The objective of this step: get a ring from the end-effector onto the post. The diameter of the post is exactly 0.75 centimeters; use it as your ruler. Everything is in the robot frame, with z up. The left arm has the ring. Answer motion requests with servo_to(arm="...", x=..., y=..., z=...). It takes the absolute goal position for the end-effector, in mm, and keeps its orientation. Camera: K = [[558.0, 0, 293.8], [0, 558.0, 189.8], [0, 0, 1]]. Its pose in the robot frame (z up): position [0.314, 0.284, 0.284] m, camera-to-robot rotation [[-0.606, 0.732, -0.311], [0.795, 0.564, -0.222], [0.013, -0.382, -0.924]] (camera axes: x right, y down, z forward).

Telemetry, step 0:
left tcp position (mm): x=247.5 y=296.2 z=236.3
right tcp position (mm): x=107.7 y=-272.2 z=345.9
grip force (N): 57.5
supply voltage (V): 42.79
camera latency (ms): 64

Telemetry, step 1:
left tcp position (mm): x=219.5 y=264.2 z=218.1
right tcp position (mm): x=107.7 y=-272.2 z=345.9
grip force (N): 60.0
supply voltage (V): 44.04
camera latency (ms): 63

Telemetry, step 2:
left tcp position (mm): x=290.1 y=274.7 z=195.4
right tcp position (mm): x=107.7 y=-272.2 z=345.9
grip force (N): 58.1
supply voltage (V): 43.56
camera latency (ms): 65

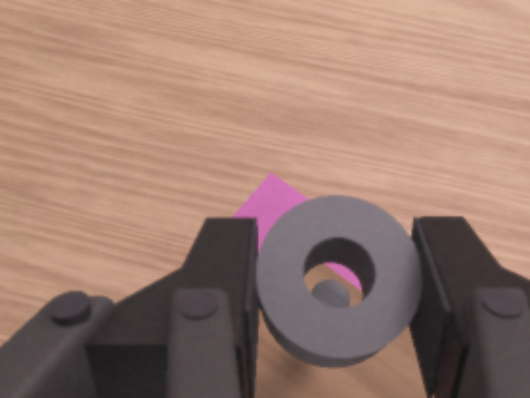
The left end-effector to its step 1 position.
servo_to(arm="left", x=219.5, y=264.2, z=218.1)
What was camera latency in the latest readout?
65 ms
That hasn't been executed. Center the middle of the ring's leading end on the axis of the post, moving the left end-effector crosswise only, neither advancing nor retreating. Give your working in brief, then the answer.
Now at x=290.1 y=274.7 z=195.4
Move by x=-0.9 y=-0.1 z=0.0
x: 290.1 - 0.9 = 289.2
y: 274.7 - 0.1 = 274.6
z: 195.4 + 0.0 = 195.4
=> servo_to(arm="left", x=289.2, y=274.6, z=195.4)
